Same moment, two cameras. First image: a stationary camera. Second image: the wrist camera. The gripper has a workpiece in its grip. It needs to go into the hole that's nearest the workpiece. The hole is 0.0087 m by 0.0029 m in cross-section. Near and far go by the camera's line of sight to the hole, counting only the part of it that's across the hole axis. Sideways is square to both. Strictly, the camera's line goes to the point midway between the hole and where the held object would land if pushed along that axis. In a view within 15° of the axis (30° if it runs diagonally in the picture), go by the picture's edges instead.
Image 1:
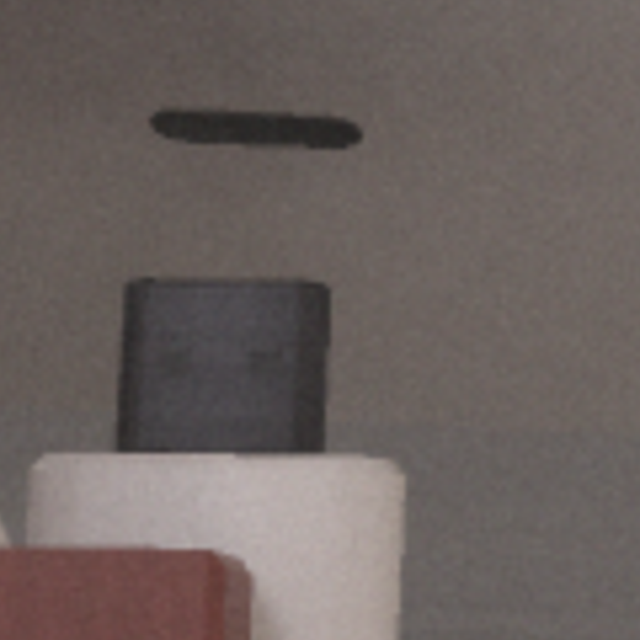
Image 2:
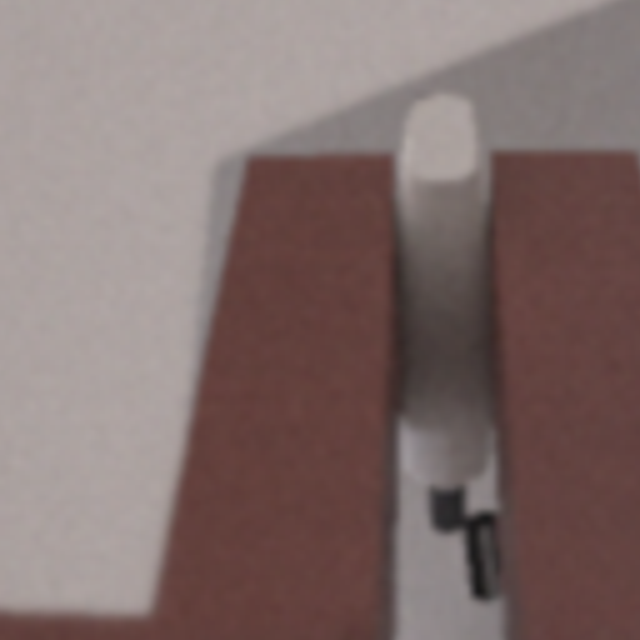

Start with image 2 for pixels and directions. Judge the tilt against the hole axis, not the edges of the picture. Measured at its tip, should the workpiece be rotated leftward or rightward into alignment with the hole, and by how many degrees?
Rightward, 22°

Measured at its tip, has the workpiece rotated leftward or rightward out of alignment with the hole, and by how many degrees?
Leftward, 22°

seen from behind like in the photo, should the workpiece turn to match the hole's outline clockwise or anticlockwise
anticlockwise
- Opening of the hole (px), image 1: (255, 128)
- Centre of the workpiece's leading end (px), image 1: (228, 281)
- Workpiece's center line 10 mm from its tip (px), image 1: (215, 534)
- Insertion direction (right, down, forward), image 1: [0.05, -0.82, 0.57]
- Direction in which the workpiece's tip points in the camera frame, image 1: [0.01, -0.98, 0.22]
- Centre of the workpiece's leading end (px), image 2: (447, 493)
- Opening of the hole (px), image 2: (484, 554)
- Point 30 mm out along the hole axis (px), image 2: (293, 238)
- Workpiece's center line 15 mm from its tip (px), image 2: (444, 312)
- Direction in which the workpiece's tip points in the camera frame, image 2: [0.01, 0.82, 0.57]
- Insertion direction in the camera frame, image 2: [0.38, 0.72, 0.58]
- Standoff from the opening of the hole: 6.9 mm
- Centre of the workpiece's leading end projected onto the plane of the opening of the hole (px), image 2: (485, 554)
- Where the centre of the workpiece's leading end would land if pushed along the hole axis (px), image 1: (255, 129)
